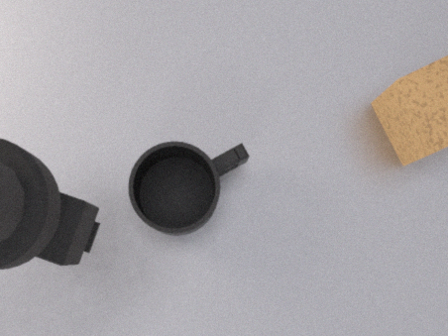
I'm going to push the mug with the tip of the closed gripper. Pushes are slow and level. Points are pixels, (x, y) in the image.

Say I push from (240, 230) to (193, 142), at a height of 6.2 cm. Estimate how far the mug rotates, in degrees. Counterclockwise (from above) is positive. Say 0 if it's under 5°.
47
